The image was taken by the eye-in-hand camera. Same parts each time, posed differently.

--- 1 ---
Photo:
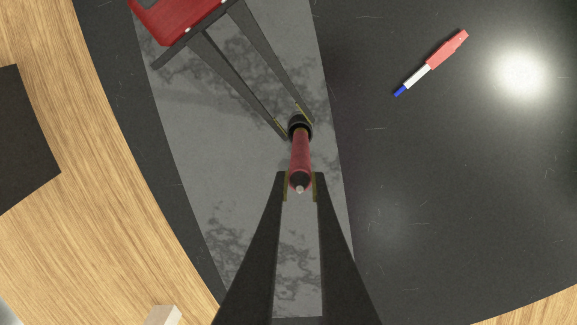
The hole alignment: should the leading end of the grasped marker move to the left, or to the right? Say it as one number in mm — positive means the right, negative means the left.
-0.7
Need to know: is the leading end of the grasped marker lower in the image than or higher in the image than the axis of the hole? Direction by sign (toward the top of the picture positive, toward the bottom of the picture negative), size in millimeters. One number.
0.0
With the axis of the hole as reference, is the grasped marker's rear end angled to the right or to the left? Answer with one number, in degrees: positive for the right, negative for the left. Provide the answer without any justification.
0
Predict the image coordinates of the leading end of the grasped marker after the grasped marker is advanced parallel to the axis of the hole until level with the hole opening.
x=300, y=134
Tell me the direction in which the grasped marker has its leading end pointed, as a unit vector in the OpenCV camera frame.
[0.04, -0.29, 0.96]

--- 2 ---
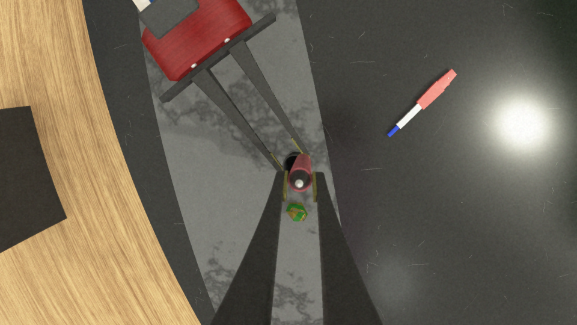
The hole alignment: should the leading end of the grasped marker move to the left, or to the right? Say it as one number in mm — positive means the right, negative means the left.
-7.7
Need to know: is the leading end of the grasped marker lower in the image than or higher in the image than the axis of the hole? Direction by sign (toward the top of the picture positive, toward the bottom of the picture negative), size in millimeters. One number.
6.7
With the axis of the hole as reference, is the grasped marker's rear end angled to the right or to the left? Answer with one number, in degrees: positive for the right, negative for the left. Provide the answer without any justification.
0
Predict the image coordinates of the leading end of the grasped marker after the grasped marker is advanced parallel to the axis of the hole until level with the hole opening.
x=303, y=158
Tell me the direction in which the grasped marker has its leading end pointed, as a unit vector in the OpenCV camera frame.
[0.06, -0.09, 0.99]

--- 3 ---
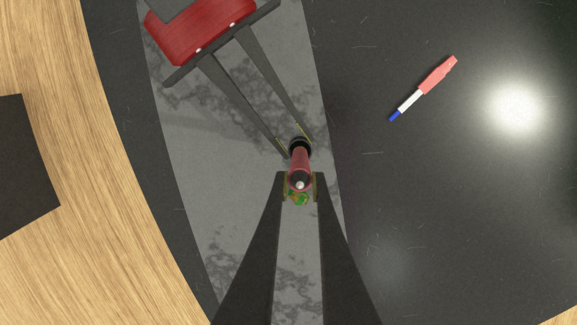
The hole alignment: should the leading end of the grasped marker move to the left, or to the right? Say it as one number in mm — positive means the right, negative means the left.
0.0
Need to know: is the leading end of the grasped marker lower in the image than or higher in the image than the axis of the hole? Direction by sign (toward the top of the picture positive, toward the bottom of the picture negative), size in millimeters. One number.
0.0
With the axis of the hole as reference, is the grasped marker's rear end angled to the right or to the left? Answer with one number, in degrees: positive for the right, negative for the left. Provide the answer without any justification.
0
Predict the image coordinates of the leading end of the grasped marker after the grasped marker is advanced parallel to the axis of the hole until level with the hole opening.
x=299, y=151
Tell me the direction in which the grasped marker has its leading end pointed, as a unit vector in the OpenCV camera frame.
[0.04, -0.15, 0.99]

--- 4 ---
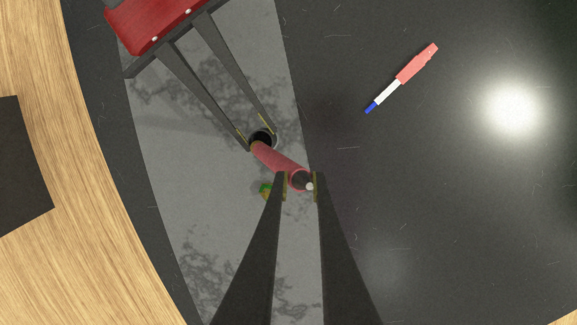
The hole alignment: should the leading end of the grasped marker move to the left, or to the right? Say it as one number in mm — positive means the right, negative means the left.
2.4
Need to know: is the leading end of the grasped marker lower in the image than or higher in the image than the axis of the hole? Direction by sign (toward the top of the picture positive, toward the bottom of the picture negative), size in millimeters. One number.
-3.9
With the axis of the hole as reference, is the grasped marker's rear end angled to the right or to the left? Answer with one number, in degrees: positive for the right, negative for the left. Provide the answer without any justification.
19
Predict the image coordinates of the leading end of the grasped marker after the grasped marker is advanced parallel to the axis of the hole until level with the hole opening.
x=257, y=147
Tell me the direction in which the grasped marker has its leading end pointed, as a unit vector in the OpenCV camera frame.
[-0.29, -0.19, 0.94]

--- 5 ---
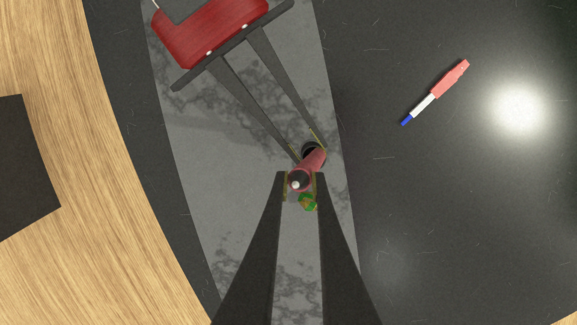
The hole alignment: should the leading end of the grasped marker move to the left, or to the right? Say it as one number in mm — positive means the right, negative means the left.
-4.4
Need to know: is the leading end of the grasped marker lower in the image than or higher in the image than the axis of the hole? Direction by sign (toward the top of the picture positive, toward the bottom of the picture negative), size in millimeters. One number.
4.0
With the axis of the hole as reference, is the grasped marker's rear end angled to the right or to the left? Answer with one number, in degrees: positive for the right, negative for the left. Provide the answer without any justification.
-9
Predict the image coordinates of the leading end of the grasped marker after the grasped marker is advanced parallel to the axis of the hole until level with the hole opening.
x=319, y=153
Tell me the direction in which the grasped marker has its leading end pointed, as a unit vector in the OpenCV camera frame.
[0.18, -0.14, 0.97]

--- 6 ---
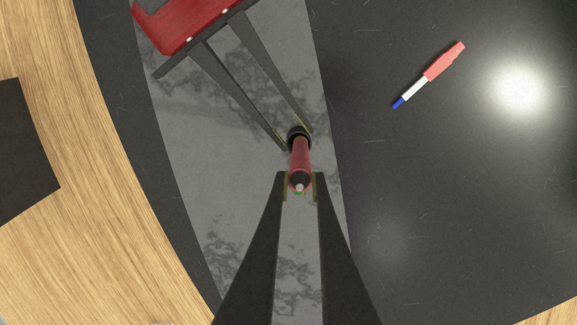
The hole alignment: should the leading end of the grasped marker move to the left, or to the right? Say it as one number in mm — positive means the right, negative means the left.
-1.5
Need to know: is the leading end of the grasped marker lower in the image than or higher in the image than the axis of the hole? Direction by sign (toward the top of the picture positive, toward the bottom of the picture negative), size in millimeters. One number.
1.2
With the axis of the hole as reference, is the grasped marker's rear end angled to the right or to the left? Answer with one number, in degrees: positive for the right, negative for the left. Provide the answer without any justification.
0
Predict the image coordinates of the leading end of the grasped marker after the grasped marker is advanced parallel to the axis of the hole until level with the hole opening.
x=300, y=142
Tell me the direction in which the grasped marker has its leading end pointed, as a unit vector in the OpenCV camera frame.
[0.04, -0.23, 0.97]

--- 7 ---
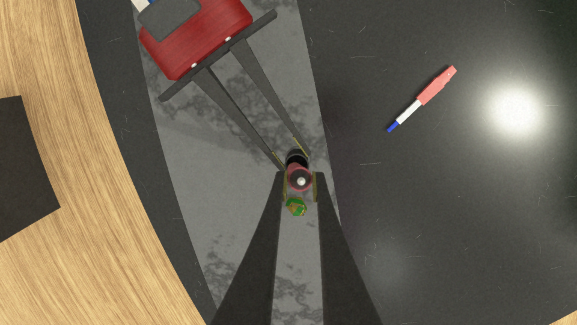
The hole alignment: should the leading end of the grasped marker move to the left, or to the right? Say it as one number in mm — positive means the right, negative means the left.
1.8
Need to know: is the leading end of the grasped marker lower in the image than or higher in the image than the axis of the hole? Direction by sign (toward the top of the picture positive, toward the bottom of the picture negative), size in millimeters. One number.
-1.0
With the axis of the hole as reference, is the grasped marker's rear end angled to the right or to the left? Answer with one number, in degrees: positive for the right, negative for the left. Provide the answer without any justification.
2
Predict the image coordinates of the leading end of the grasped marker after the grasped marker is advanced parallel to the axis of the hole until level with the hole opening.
x=294, y=167
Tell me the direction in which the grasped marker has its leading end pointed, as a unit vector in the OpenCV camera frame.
[-0.01, -0.02, 1.00]

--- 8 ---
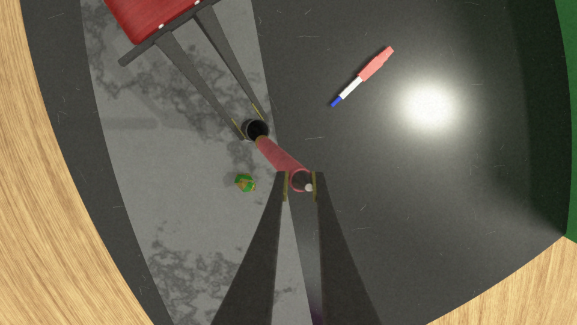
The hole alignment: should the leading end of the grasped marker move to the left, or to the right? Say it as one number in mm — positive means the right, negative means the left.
-0.3
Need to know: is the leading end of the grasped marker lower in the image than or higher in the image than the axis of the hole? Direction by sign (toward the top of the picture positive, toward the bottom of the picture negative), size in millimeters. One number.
-8.9
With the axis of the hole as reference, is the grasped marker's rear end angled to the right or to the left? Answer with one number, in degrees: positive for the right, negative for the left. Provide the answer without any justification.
0
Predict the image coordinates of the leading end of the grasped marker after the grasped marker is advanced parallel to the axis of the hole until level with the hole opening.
x=258, y=140
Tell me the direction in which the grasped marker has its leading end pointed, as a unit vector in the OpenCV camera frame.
[-0.25, -0.23, 0.94]
